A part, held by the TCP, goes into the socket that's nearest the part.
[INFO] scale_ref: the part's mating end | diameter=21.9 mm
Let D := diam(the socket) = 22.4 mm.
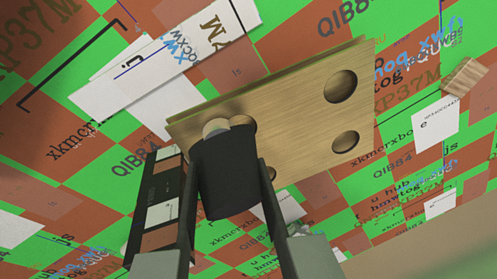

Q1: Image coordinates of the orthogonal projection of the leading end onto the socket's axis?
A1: [240, 131]
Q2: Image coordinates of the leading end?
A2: [219, 131]
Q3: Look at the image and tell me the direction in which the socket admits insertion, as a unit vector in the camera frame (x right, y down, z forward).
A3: [-0.21, -0.59, 0.78]
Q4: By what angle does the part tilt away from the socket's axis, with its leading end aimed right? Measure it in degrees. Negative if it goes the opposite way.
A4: 0
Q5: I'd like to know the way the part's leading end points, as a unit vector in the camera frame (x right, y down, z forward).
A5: [-0.21, -0.59, 0.78]
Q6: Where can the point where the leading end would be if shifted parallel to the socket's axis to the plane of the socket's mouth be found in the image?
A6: [219, 129]
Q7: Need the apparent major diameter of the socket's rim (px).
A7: 33 px
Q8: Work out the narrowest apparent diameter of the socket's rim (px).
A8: 27 px
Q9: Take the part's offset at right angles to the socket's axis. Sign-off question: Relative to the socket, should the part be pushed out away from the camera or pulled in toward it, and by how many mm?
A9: Out away from the camera, 4.1 mm
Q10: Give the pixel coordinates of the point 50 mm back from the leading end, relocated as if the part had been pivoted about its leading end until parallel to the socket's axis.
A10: [230, 190]
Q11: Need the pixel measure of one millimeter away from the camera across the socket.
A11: 1.2
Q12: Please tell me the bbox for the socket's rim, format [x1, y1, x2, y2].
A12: [223, 115, 256, 143]
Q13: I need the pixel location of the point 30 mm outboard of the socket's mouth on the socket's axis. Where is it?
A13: [249, 158]
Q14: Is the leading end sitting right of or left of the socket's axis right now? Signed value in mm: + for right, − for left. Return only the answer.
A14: -13.5
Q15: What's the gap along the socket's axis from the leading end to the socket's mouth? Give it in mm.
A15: 2.4 mm
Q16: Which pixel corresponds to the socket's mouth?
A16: [240, 129]
